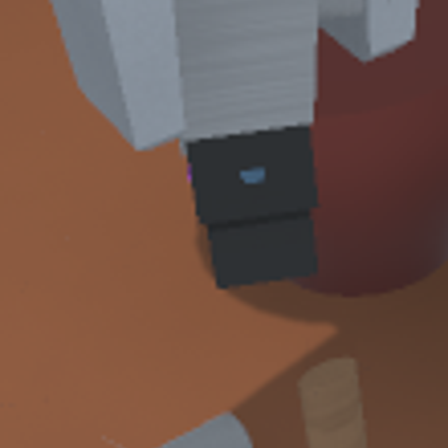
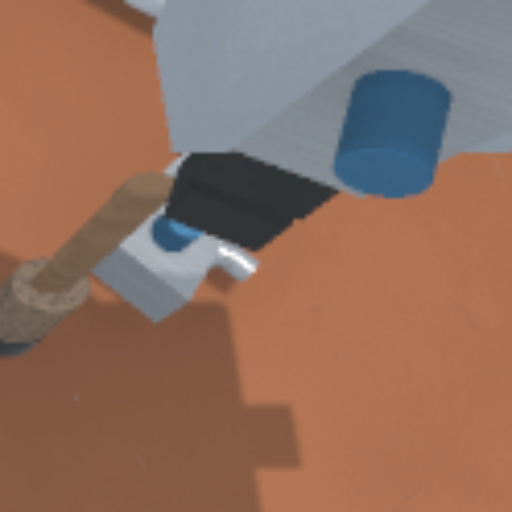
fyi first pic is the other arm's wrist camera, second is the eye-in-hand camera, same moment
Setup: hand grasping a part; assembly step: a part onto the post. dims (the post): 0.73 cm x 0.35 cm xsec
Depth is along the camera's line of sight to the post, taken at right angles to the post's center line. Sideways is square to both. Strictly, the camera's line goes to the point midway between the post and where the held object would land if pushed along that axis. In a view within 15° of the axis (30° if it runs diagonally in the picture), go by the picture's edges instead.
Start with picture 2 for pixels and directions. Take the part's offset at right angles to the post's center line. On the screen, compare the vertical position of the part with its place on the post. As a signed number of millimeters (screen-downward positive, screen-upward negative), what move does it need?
-7.2 mm
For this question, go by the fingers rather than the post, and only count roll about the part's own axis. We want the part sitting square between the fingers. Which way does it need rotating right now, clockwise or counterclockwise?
It needs rotating counterclockwise, by 24°.
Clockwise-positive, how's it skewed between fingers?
+24°
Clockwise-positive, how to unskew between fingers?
-24°
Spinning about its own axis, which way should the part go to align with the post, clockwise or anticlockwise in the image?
It should go anticlockwise.
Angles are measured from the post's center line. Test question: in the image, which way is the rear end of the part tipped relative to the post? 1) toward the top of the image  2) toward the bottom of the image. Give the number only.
1
